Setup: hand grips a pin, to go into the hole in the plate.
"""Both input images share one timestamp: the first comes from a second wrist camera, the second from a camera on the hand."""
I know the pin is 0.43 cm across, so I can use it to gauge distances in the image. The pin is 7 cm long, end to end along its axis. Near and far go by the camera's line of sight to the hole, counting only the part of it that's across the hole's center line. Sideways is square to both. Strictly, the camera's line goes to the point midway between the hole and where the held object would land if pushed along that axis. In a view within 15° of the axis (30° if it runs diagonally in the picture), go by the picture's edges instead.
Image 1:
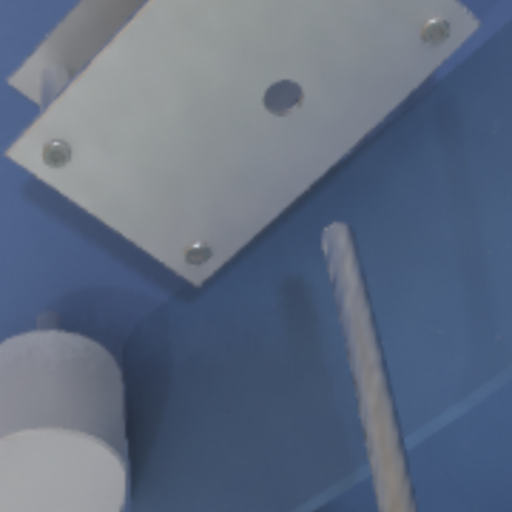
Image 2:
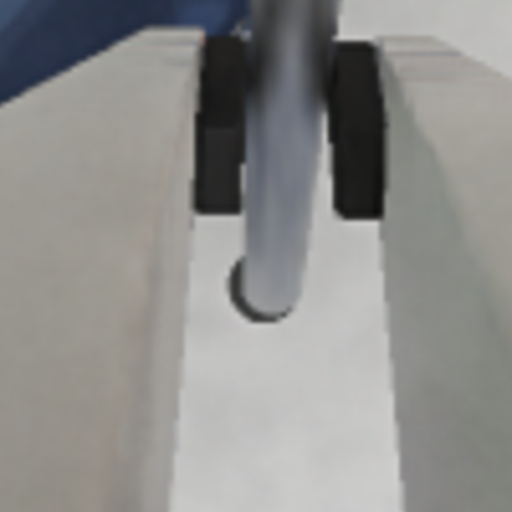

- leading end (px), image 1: (336,230)
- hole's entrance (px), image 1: (283,98)
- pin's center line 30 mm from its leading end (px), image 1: (386,449)
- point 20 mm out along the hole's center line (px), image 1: (312,173)
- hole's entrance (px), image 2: (264,285)
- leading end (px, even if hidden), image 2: (272,285)
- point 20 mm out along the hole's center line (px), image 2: (282,305)
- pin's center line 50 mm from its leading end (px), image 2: (291,47)
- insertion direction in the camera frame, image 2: [-0.08, 0.17, 0.98]
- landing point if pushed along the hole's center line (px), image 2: (247,259)
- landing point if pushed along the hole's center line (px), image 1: (291,111)
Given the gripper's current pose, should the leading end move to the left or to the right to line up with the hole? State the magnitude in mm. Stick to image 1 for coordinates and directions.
left, 0.4 mm
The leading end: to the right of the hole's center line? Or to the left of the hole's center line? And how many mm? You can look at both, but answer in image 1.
right, 0.4 mm
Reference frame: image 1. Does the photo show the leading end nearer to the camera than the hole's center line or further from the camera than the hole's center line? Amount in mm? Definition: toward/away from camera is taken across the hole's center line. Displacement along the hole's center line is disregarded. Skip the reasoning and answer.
further, 2.5 mm
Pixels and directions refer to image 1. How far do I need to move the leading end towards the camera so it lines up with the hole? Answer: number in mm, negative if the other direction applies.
2.5
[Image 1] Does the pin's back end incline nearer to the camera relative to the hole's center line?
no
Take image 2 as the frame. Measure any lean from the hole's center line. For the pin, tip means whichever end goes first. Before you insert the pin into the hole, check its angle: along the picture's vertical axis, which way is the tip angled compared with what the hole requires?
Down
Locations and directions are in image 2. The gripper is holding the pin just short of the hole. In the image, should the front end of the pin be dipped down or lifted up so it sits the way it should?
up
